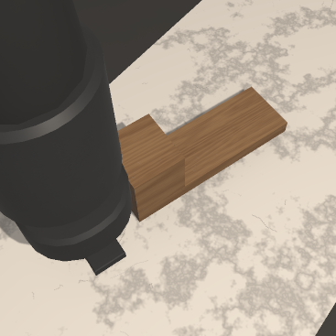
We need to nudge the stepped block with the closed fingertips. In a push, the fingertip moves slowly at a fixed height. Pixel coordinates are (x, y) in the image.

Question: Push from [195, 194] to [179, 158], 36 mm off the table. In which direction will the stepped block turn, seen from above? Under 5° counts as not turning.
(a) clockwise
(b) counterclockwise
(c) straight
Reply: c

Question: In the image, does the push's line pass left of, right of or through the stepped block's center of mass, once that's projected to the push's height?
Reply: Through it

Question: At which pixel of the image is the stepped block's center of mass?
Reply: [173, 156]
